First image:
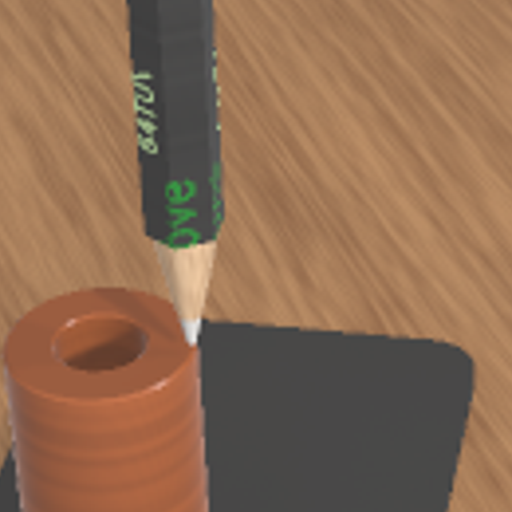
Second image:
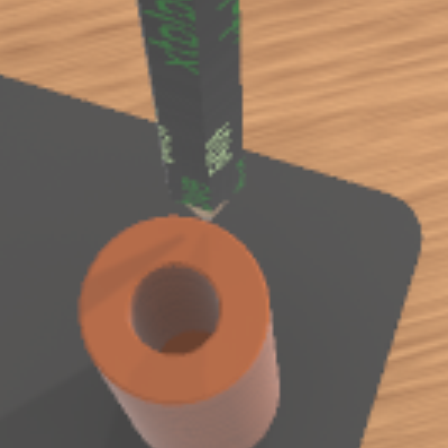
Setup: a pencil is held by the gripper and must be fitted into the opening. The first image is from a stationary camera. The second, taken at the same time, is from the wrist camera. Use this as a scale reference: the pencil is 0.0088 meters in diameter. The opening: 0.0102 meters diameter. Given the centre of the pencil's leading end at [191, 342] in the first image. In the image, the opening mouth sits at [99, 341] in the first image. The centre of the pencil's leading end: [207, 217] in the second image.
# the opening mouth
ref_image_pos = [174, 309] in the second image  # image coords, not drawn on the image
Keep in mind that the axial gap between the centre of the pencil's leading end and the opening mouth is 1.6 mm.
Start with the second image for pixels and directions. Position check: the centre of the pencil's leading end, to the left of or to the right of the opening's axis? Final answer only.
Right

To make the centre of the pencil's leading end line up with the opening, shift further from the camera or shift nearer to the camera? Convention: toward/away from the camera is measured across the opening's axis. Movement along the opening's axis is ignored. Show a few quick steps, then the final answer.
The second image: bottom at [207, 217], opening at [174, 309]
The first image: bottom at [191, 342], opening at [99, 341]
Let g be the gap along the axis, d the offset away from the second image's camera, and s the offset to the right in the second image
s ≈ 6.4 mm
In the second image it looks 8.2 mm out along the axis: 0.26 g + 0.96 d - 0.06 s = 8.2
In the first image it looks -1.0 mm out along the axis: 0.81 g + 0.16 d - 0.57 s = -1.0
Solving: g = 1.6 mm, d = 8.5 mm
Answer: Nearer
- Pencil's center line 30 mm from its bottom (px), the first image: [177, 111]
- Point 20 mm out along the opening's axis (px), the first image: [85, 189]
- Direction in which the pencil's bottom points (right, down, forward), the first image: [0.03, 0.81, 0.59]
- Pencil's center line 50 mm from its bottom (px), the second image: [189, 31]
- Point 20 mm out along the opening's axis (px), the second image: [156, 260]
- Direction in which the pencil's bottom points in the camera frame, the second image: [-0.04, 0.07, 1.00]
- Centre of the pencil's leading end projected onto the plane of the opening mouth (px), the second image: [208, 221]
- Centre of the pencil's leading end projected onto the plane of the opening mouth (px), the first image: [192, 354]

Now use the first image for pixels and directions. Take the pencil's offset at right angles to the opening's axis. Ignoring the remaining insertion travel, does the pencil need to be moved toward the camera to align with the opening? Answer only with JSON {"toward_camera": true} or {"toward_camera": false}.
{"toward_camera": false}

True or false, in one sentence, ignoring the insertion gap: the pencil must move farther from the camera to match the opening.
True, it must move farther from the camera.
